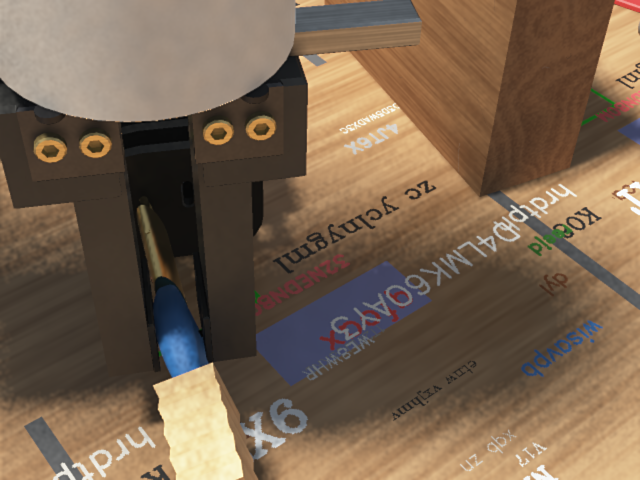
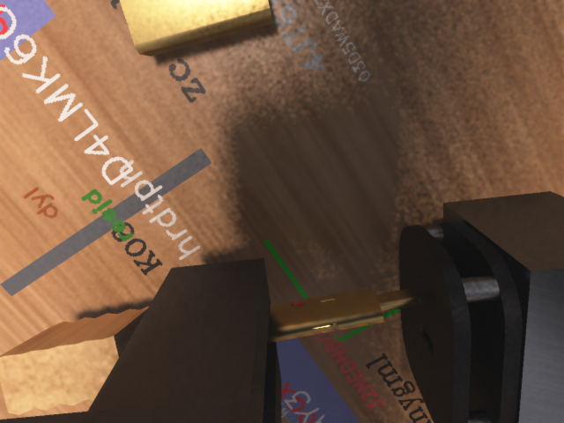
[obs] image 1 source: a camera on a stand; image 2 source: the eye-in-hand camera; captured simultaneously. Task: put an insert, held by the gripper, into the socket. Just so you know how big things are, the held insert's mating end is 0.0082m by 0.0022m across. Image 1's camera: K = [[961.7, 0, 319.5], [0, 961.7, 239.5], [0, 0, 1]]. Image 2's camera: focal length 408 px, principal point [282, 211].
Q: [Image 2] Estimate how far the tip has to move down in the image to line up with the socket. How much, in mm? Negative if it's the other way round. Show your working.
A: Tip at [416, 295], socket at [426, 339]
Gap along the axis ≈ 1.9 mm
Pushed straight in, it lands at [425, 295]
Its miss has a component of 44.4 px up in the image
Scale that way ≈ 4.4 px/mm
Offset = 44.4 / 4.4 = 10.1 mm
Final answer: +10.1
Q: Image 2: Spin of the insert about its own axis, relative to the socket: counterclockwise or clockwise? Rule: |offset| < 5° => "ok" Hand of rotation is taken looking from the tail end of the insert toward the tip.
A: counterclockwise
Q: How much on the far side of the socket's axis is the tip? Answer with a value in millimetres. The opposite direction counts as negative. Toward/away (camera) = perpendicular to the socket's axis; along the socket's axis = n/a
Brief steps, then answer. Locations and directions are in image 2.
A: Image 2: tip at [416, 295], socket at [426, 339]
Image 1: tip at [147, 206], socket at [188, 194]
Let g be the gap along the axis, d the offset away from image 2's camera, and s the offset downward in image 2
s ≈ -10.1 mm
In image 2 it looks 0.3 mm out along the axis: 0.97 g + 0.25 d + 0.01 s = 0.3
In image 1 it looks -11.7 mm across the axis (right is positive): 0.52 d + 0.85 s = -11.7
Solving: g = 2.0 mm, d = -6.0 mm
Final answer: -6.0
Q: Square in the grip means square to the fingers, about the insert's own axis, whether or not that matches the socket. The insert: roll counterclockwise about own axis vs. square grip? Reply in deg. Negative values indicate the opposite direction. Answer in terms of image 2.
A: +14
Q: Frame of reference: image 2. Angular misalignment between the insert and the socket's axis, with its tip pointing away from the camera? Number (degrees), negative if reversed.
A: -3
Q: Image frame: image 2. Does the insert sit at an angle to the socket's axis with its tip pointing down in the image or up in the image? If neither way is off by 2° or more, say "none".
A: up
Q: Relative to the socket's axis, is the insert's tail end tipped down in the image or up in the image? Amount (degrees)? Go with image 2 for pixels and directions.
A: down, 4°
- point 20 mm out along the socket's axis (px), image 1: [196, 244]
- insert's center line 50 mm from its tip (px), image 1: [182, 342]
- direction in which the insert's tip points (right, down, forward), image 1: [-0.29, -0.68, 0.68]
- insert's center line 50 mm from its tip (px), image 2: [211, 333]
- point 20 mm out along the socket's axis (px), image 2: [343, 347]
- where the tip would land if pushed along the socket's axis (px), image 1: [146, 201]
